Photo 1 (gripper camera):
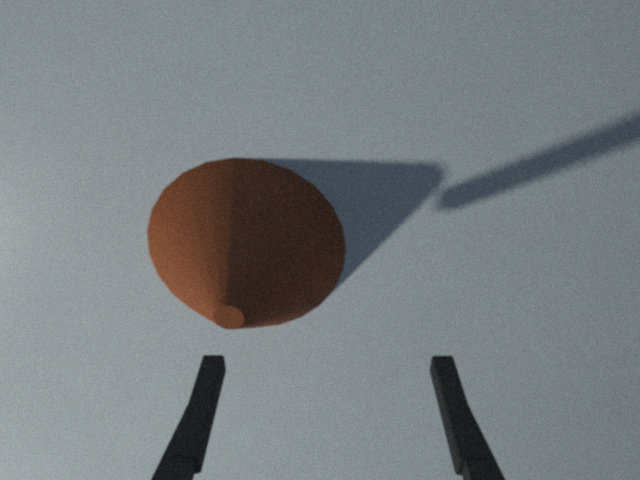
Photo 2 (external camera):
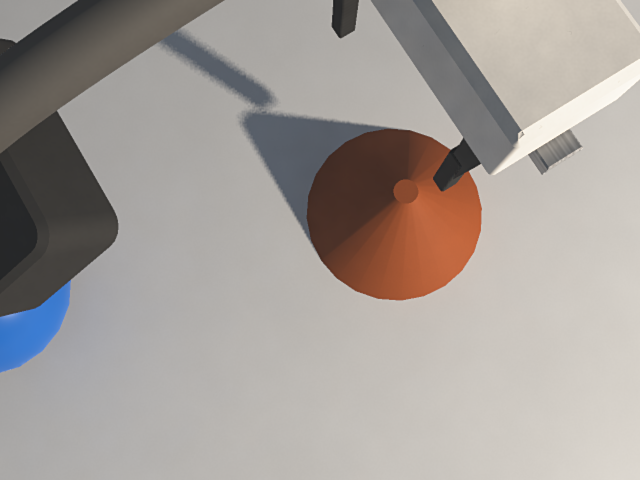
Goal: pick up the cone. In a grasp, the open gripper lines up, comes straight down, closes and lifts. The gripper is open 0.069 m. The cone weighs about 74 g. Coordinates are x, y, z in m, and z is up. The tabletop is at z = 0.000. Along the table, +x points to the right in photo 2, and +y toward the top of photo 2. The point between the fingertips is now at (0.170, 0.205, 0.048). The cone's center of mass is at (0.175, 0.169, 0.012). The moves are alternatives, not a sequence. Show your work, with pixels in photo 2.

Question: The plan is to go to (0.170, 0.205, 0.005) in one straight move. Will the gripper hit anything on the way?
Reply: Path of the gripper's tip: (393, 102) to (382, 135)
Height above the table: 0.048 m to 0.005 m
After 0.015 m, a finger hits the cone at (428, 187).
Answer: Yes

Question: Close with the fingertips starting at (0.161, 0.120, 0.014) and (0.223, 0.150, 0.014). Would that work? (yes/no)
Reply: Open fingertips: (367, 318) and (507, 249)
Their height above the table: 0.014 m
Way in: clear.
Between the pads: nothing. They close 0.008 m to the side of it.
Answer: no
